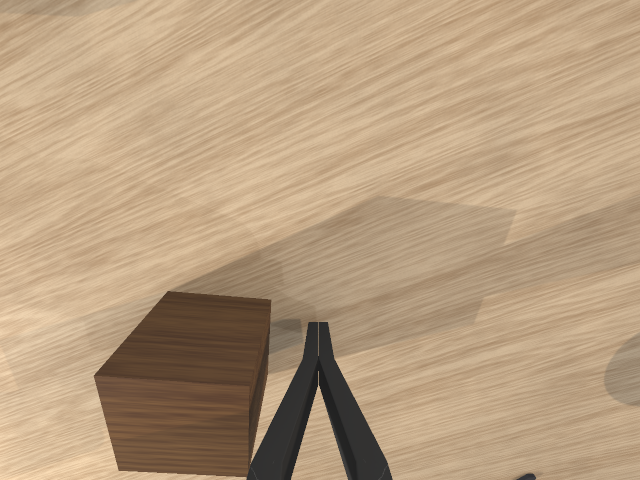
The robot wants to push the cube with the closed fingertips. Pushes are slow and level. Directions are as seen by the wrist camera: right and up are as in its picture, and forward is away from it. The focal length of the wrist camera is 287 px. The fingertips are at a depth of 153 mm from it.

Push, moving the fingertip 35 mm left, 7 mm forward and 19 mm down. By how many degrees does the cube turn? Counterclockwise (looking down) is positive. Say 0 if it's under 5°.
-14
